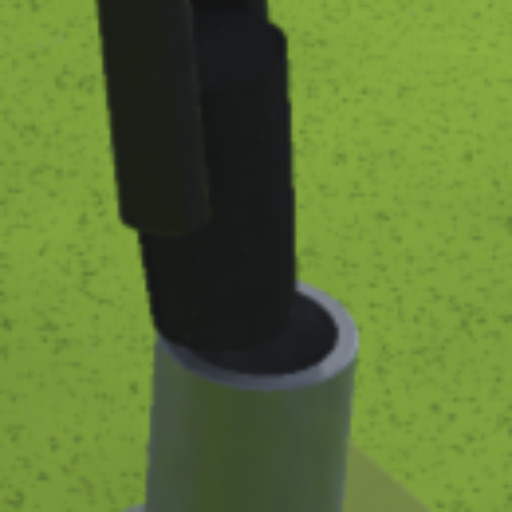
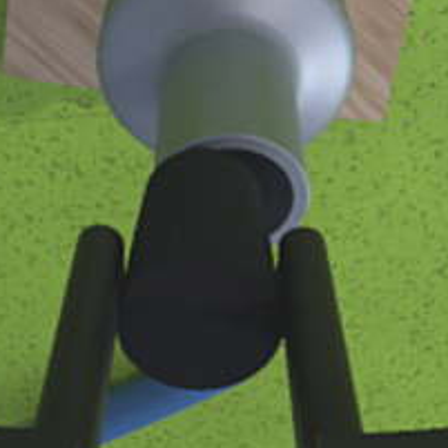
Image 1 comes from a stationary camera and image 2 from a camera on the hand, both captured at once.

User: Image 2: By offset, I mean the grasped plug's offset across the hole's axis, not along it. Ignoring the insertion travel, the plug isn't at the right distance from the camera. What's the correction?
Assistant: Move it farther from the camera.
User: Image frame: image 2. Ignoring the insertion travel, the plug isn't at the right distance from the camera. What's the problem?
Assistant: It's too close to the camera.
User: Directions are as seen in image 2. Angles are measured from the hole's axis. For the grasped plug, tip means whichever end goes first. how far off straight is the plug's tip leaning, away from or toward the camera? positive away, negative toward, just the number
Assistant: +9°
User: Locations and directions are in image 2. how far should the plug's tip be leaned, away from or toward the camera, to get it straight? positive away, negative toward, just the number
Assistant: -9°
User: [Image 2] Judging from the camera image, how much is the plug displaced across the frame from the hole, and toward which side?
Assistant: 5 mm toward the left
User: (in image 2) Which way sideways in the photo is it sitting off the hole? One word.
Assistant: left
